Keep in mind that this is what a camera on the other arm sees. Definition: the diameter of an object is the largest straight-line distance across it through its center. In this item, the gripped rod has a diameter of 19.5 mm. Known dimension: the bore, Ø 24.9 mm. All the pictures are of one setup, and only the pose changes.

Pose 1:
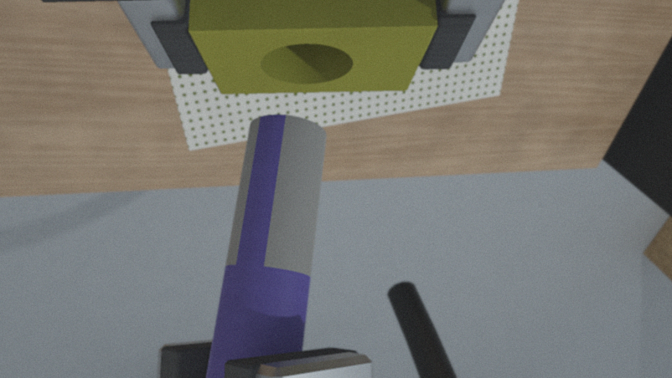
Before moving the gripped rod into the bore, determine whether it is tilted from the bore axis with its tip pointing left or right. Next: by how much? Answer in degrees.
7° right

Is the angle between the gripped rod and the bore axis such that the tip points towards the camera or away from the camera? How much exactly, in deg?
6° away

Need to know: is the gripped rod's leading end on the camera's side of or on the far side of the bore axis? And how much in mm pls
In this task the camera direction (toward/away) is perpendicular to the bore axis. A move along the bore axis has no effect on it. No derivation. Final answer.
4.0 mm to the camera's side

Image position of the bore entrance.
(306, 65)

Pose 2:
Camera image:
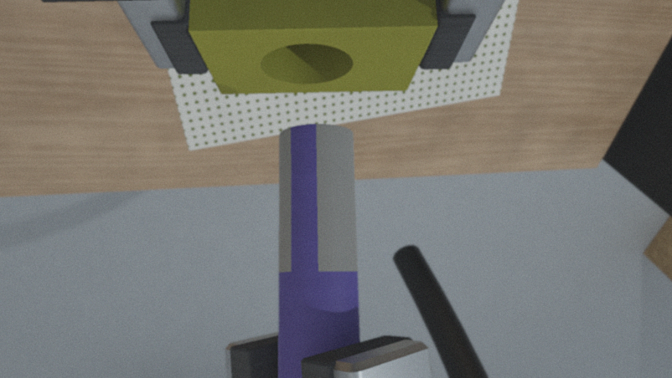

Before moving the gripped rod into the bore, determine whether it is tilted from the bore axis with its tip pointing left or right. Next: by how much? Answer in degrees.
0°

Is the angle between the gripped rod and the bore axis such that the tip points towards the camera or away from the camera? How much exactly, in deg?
0°

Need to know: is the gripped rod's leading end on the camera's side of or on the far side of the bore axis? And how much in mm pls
1.5 mm to the far side

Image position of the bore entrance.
(306, 65)

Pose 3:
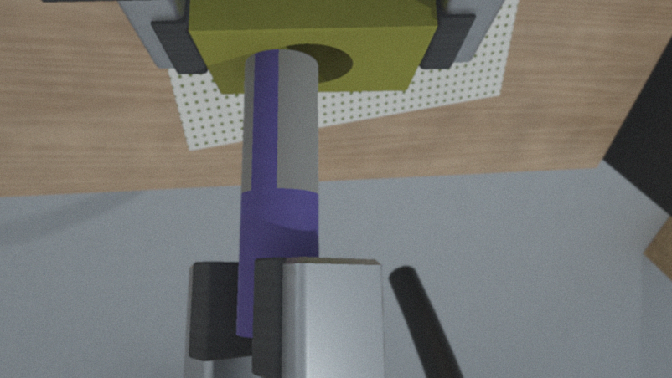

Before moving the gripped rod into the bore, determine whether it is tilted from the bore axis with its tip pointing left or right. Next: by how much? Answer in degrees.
1° right

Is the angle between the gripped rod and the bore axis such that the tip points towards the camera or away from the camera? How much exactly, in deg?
0°

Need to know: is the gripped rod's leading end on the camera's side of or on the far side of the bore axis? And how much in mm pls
0.5 mm to the camera's side

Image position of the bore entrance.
(306, 65)

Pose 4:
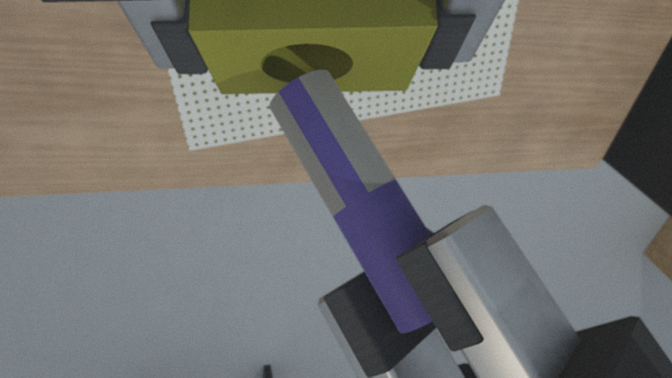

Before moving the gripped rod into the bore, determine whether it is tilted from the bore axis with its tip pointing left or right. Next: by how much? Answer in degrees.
29° left

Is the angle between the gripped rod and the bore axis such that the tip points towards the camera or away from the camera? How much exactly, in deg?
1° away

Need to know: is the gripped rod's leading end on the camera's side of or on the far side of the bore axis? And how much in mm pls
6.4 mm to the far side

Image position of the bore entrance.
(306, 65)

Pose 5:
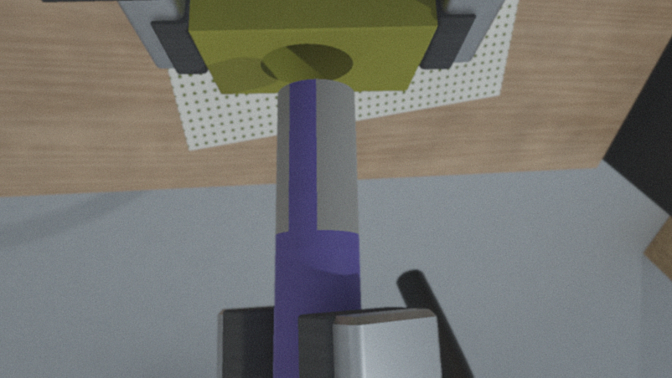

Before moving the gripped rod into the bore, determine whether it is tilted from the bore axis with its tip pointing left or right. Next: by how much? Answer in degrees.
1° right

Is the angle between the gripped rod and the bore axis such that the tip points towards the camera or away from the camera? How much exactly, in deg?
2° away

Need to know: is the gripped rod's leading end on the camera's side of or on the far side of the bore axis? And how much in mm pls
6.0 mm to the camera's side

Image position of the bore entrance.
(306, 65)

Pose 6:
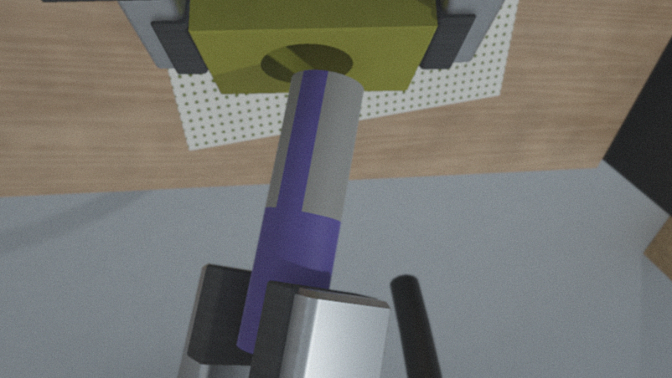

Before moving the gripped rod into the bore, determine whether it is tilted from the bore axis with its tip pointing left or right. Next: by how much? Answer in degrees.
11° right

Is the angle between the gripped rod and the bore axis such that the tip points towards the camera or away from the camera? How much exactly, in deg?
2° towards

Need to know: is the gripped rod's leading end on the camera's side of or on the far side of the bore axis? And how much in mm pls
0.3 mm to the camera's side

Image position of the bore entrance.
(306, 65)

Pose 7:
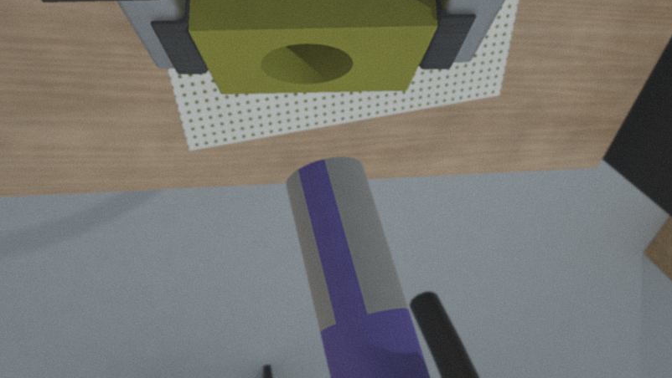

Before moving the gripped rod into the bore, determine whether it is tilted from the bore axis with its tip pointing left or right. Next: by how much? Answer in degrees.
13° left

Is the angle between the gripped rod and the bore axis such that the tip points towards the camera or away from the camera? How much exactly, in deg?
13° away

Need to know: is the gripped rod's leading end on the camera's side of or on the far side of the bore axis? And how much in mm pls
4.3 mm to the camera's side

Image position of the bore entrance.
(306, 65)

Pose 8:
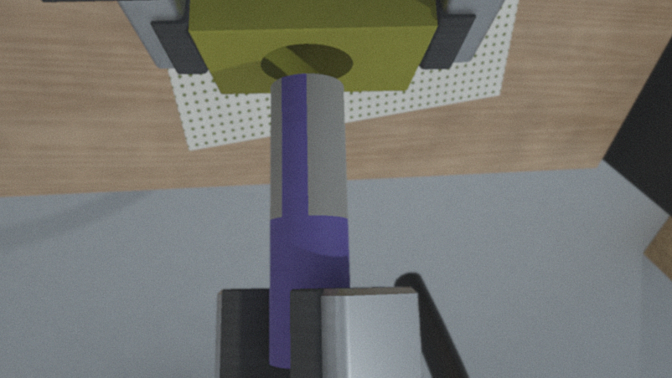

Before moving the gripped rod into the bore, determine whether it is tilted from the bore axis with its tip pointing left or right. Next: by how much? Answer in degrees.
0°

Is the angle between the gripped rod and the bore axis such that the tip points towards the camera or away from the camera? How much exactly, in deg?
0°

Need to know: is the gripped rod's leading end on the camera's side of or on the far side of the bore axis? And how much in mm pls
0.0 mm

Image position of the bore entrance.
(306, 65)
